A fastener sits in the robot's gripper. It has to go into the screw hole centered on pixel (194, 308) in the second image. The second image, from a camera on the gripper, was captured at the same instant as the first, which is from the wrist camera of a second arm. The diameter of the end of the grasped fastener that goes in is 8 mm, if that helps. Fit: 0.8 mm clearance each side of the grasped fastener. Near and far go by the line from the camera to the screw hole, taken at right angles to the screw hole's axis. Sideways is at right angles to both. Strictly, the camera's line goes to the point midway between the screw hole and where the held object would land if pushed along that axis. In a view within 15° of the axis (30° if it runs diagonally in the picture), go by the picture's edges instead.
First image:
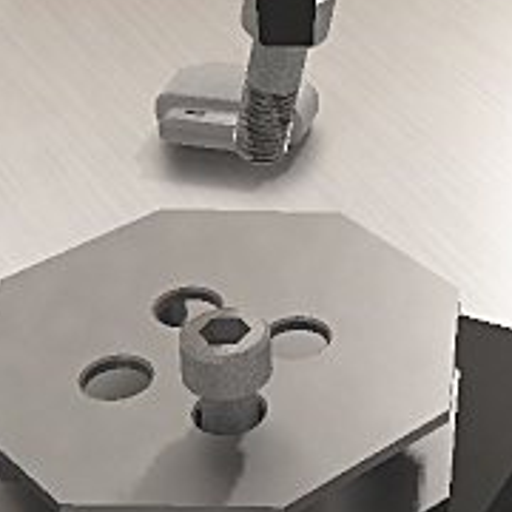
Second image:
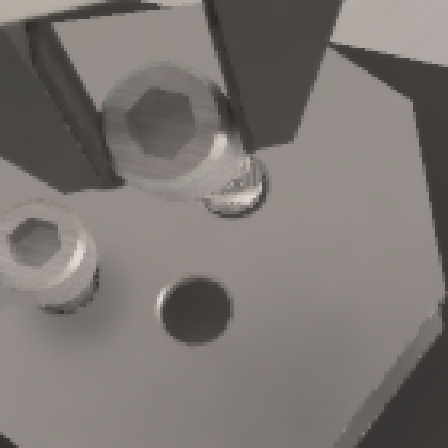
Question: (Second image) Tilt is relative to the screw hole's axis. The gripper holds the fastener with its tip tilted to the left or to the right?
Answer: The tip is tilted to the right.
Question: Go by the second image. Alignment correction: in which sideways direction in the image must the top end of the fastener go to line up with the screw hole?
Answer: Right
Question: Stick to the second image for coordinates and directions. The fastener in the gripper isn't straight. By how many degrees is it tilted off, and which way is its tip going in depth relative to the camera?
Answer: 10°, tip away from the camera
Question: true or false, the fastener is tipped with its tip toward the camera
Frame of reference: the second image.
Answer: false
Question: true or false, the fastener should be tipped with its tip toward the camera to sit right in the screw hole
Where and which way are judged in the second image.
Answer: true
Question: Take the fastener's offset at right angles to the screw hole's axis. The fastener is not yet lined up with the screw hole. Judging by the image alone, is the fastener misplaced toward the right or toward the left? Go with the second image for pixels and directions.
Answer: Toward the right
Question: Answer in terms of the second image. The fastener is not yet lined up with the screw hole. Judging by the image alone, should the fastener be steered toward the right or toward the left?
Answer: Toward the left
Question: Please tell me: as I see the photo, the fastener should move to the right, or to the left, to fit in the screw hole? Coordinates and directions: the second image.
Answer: To the left
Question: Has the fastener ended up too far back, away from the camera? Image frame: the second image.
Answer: Yes
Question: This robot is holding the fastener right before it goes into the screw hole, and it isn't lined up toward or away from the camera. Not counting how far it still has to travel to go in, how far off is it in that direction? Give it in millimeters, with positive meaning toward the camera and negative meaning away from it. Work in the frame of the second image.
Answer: -3 mm
